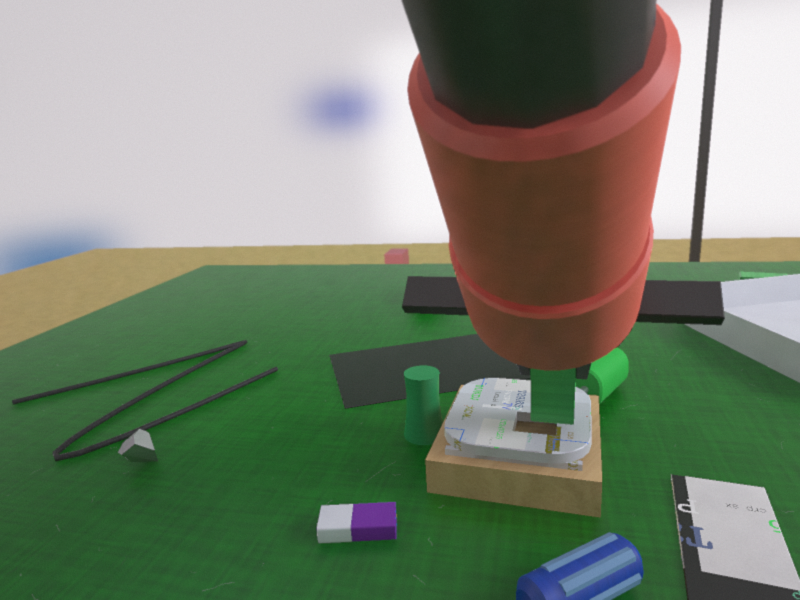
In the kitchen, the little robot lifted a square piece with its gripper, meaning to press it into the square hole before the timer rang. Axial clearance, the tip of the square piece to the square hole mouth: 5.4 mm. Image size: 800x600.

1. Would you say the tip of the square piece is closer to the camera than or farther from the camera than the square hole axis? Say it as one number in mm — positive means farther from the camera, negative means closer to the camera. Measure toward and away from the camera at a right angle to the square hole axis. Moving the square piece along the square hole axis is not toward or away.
-0.3

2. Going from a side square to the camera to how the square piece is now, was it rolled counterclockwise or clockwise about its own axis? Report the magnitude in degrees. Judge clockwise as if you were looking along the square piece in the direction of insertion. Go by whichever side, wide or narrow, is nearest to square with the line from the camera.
Clockwise, 3°

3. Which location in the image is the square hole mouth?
(535, 422)

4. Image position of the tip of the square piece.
(553, 413)

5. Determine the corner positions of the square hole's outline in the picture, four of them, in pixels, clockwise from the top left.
(516, 411), (557, 415), (555, 435), (512, 431)

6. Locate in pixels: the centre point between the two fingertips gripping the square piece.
(554, 360)

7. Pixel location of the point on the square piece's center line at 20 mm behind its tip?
(553, 373)

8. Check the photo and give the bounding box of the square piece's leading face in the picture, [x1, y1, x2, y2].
[532, 403, 572, 424]

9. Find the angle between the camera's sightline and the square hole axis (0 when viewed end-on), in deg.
61°

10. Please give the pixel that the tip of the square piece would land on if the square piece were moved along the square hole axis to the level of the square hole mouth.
(552, 424)
